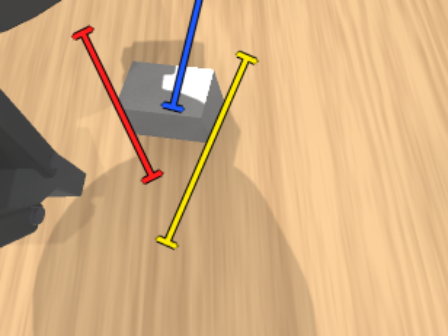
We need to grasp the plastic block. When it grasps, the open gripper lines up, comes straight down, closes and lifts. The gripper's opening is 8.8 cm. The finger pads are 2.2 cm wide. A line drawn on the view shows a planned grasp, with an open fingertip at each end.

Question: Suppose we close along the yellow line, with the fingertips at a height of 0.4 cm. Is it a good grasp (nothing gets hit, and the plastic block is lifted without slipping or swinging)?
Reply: Yes
